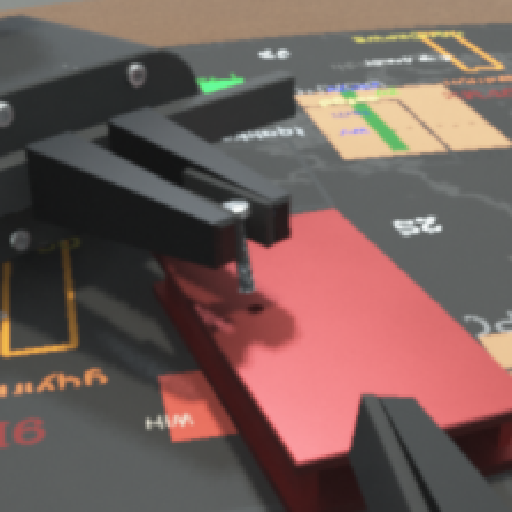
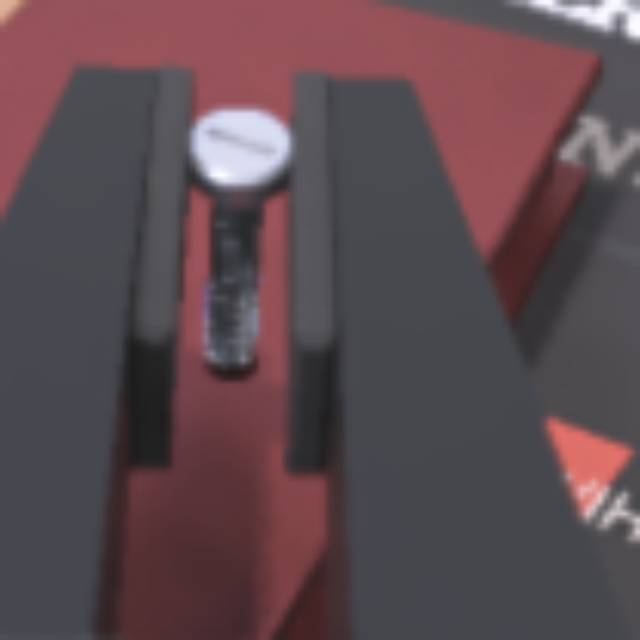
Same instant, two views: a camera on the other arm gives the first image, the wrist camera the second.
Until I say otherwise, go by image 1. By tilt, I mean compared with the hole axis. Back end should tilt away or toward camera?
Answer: toward
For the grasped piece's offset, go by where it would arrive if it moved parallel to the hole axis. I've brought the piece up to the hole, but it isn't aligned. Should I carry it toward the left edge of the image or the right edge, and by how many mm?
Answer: The right edge, 1.3 mm
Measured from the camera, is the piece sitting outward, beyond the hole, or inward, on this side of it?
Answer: Outward
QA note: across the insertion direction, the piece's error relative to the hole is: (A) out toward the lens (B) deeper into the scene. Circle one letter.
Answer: B
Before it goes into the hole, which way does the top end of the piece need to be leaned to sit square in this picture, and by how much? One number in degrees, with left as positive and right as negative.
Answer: -7.4°
